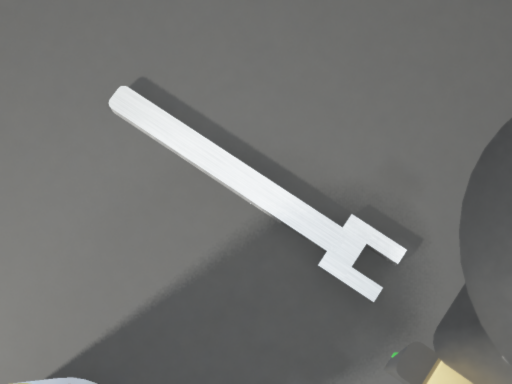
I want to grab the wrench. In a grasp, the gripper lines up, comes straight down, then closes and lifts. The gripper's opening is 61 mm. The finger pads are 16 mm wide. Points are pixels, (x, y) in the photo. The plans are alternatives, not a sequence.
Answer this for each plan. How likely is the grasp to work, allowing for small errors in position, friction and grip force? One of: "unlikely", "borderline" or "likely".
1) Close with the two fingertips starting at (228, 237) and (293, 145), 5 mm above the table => likely
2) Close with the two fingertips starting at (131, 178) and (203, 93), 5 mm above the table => likely
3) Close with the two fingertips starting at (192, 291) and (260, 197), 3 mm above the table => unlikely
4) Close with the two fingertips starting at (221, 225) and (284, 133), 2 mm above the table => likely
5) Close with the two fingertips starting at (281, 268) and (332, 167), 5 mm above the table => likely
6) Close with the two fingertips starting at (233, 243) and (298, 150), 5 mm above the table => likely
